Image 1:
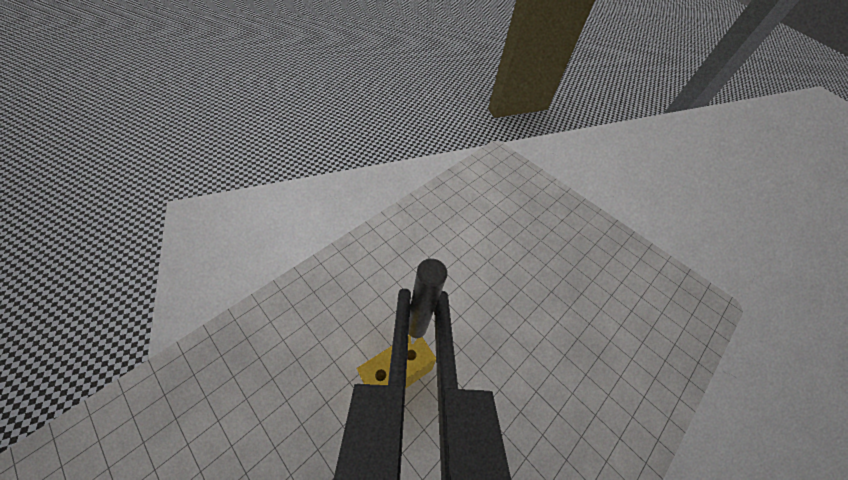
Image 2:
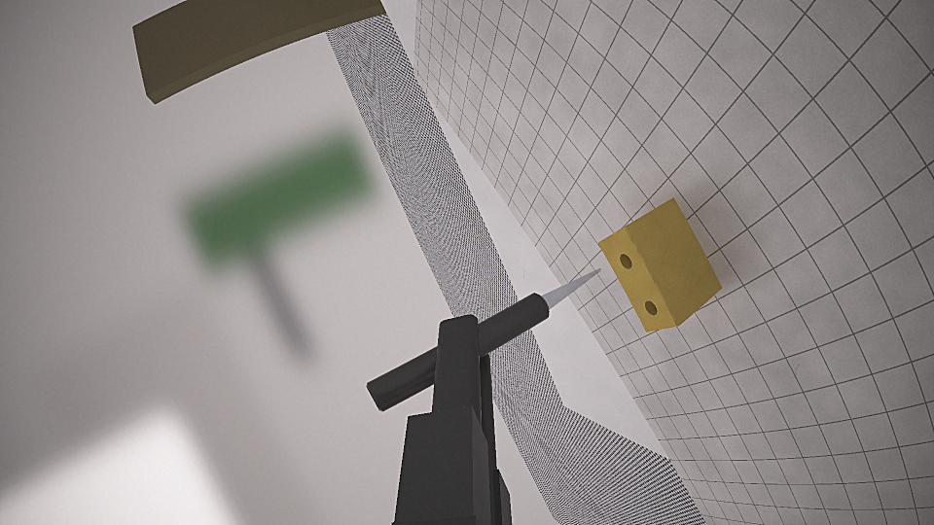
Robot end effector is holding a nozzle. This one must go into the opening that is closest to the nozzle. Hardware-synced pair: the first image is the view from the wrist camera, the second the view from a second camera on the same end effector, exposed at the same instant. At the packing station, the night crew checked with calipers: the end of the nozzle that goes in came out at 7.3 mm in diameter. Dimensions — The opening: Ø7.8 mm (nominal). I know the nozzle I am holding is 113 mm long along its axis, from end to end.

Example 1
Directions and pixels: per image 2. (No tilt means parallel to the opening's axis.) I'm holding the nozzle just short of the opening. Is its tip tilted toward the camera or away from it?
Away from the camera.
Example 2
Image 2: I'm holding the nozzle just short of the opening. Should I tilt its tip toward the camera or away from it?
Toward the camera.
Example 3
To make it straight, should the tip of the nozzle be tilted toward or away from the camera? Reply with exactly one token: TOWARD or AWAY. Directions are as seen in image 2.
TOWARD
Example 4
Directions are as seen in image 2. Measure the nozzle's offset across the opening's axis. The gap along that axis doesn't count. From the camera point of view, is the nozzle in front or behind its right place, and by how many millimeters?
Behind, 4 mm
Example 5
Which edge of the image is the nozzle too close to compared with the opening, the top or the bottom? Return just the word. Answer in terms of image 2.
top
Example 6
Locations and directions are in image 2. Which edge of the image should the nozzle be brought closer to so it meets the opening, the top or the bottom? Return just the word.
bottom
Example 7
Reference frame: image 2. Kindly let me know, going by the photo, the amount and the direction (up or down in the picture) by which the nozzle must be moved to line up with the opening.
Down, 3 mm
